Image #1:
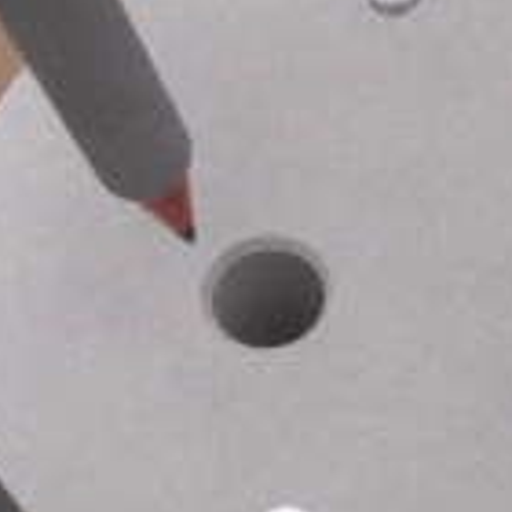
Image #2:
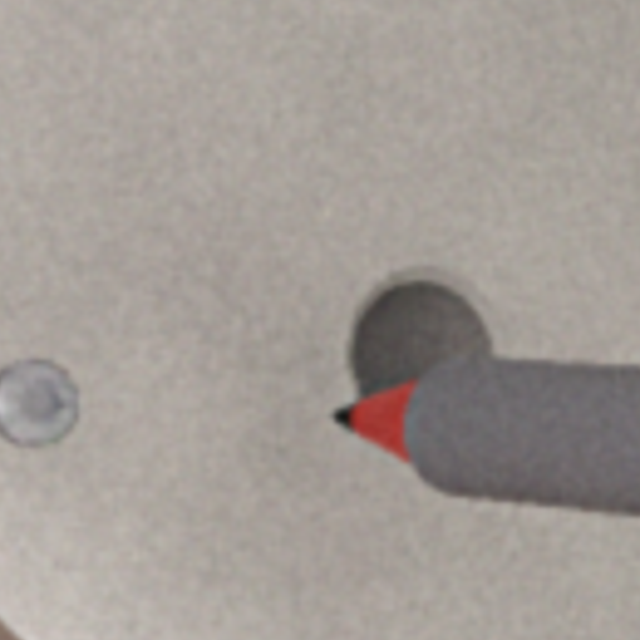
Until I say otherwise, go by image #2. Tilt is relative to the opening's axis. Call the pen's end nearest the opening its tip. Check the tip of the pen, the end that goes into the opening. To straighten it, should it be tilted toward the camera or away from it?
Away from it
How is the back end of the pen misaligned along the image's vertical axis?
Tilted down
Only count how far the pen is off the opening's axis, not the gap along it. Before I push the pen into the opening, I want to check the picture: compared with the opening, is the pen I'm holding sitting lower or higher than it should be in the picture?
lower
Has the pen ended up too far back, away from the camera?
No
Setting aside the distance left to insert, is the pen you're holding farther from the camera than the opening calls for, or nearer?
Nearer
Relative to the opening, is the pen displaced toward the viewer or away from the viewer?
Toward the viewer
